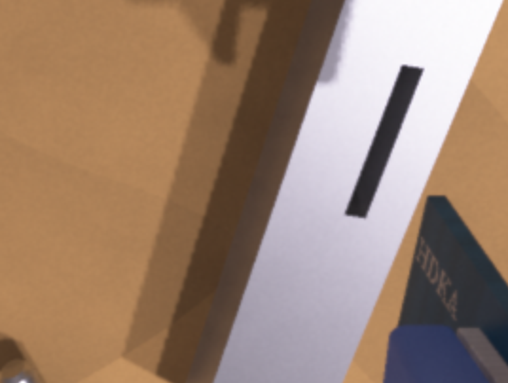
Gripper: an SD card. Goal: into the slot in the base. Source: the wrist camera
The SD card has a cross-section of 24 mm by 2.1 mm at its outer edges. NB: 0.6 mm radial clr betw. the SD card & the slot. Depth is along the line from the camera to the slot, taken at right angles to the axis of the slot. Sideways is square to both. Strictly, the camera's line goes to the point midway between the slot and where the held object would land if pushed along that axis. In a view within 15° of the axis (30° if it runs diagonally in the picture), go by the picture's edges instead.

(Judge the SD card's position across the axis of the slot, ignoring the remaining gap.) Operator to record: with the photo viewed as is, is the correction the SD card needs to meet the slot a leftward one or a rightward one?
Rightward
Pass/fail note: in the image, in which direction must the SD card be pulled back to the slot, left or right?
Right
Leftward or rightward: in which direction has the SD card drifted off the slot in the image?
Leftward
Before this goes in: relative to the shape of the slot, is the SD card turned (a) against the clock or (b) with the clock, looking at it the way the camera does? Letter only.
a
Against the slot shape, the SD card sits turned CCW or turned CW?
CCW
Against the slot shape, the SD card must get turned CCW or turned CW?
CW
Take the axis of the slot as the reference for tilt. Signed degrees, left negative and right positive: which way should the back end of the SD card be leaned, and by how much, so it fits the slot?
-7°
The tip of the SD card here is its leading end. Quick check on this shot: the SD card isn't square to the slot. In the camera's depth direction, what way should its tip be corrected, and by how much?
Away from the camera, 4°
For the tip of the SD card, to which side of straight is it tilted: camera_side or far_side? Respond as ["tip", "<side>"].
["tip", "camera_side"]
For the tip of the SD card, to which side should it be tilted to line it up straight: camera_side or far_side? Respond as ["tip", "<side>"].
["tip", "far_side"]
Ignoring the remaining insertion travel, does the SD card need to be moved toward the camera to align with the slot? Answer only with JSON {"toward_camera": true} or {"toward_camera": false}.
{"toward_camera": false}
